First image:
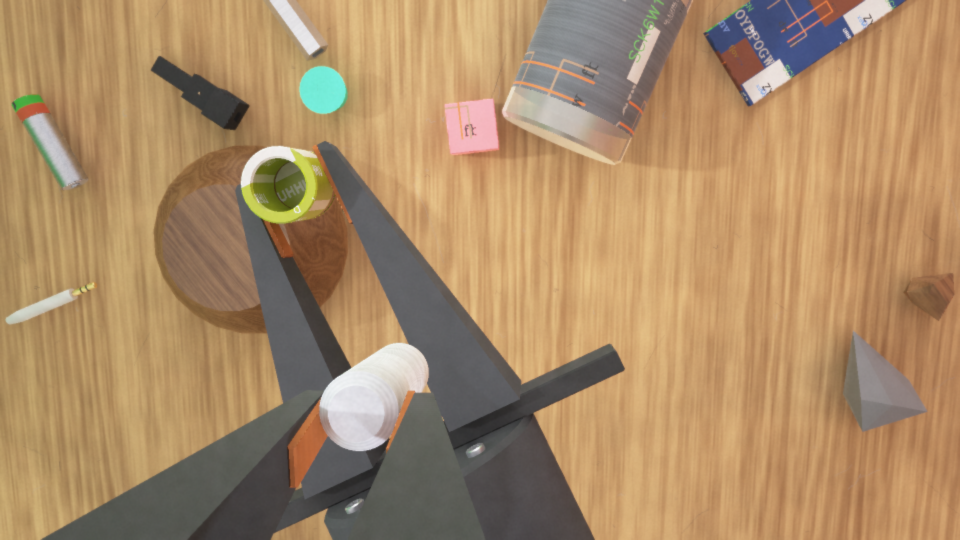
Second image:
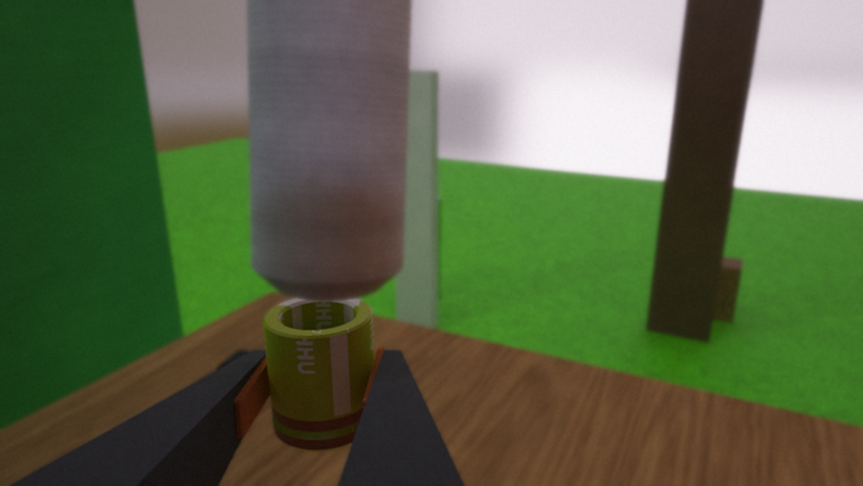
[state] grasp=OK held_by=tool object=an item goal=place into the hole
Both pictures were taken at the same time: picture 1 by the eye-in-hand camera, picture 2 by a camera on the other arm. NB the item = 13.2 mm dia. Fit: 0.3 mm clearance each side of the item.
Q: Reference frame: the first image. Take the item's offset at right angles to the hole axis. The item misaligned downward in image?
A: Yes
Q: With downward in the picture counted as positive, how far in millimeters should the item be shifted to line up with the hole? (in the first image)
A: -41.8 mm
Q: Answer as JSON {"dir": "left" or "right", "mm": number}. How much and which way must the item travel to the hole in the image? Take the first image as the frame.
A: {"dir": "left", "mm": 34.7}
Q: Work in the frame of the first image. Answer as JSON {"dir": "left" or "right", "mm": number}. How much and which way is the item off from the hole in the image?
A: {"dir": "right", "mm": 34.7}
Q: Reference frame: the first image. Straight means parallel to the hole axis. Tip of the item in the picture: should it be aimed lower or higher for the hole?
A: higher
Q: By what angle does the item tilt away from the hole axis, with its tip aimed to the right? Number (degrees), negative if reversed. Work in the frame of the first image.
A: 0.4
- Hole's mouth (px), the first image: [278, 185]
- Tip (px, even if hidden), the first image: [400, 371]
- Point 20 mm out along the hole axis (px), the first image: [249, 185]
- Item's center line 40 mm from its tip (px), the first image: [361, 408]
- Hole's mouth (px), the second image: [318, 313]
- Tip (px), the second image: [328, 285]
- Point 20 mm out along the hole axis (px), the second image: [311, 207]
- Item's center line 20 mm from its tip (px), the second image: [330, 53]
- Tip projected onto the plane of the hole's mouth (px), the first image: [415, 344]
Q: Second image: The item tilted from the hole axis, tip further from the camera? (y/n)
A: No
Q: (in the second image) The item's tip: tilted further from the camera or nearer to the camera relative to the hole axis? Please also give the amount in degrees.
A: Nearer, 5.4°
